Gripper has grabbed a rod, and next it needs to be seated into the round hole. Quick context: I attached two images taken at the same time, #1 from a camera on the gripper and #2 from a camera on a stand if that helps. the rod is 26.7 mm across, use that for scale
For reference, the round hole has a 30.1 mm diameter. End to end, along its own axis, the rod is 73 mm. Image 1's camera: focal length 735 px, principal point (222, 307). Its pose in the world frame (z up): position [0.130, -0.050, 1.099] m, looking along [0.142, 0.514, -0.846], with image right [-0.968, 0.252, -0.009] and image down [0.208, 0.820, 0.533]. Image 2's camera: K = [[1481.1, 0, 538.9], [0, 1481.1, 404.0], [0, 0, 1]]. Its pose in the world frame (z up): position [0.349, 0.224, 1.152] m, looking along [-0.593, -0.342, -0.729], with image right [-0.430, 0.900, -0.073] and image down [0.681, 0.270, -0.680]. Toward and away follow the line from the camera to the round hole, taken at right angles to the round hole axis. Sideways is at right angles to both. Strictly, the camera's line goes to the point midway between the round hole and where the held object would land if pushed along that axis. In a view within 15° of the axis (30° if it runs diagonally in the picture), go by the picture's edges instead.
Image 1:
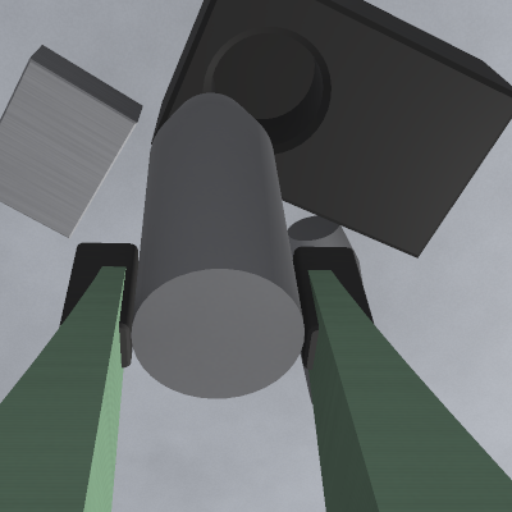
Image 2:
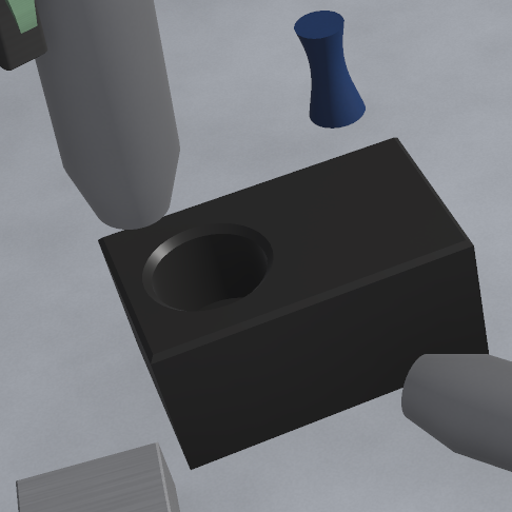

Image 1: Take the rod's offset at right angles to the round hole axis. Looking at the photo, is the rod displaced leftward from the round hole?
Yes
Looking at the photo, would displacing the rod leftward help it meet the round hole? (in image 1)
No
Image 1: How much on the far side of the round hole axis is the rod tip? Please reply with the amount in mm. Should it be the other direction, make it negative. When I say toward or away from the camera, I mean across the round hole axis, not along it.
-1.0
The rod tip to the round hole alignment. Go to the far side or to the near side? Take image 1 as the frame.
Far side
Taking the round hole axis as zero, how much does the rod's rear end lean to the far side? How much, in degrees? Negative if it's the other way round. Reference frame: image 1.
7
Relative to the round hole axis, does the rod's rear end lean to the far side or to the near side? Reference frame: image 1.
Far side
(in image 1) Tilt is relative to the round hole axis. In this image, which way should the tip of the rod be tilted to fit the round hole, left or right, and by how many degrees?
Right, 2 degrees
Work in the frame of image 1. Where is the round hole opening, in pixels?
(267, 93)
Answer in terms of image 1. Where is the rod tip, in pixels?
(210, 129)
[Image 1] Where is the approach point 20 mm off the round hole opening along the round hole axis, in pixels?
(270, 117)
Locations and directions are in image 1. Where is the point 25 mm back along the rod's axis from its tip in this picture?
(212, 183)
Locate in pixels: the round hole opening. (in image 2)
(208, 265)
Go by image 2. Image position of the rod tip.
(132, 204)
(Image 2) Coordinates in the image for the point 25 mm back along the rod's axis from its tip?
(114, 121)
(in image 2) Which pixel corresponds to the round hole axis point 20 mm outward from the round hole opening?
(189, 205)
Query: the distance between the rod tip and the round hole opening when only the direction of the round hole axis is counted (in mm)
30.0
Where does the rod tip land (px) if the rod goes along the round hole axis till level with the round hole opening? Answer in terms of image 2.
(164, 296)
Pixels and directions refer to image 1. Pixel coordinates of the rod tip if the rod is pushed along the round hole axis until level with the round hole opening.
(213, 92)
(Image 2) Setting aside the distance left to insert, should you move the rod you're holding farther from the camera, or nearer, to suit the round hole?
Farther
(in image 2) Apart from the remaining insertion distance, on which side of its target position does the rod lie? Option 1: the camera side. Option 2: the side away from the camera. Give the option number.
1
